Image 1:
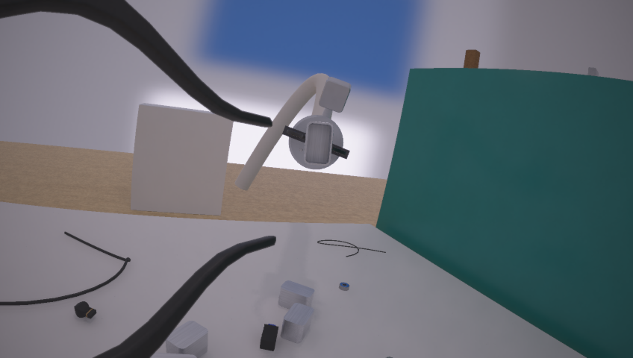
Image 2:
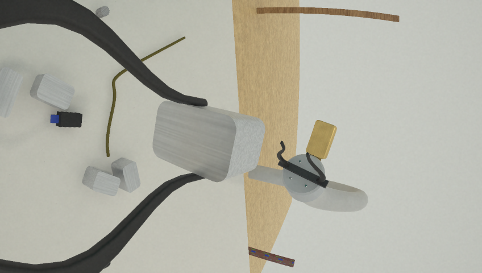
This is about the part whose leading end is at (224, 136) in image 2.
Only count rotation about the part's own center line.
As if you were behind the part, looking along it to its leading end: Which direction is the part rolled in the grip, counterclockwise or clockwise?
Clockwise

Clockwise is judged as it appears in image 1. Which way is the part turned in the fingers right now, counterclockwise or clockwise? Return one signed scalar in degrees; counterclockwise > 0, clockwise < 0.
16

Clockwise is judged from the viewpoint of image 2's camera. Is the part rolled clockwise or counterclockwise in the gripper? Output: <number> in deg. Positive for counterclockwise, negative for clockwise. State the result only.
-16
